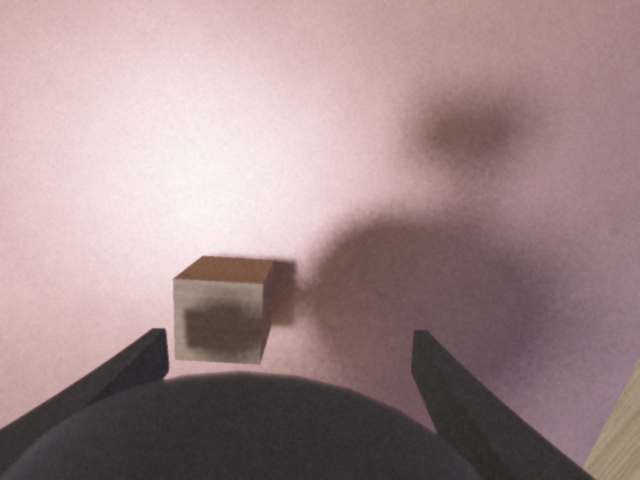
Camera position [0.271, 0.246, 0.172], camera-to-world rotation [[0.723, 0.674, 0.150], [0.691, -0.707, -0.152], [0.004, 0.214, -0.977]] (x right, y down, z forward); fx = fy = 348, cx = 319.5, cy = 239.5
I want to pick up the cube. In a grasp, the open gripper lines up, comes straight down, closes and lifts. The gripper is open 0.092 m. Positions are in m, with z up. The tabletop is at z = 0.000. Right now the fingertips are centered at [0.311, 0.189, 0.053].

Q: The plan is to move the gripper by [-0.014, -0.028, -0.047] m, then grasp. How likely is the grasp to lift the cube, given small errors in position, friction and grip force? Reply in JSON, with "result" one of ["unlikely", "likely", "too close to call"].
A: {"result": "likely"}

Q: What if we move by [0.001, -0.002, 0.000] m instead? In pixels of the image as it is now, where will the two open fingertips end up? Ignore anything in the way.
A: [167, 352] and [410, 354]
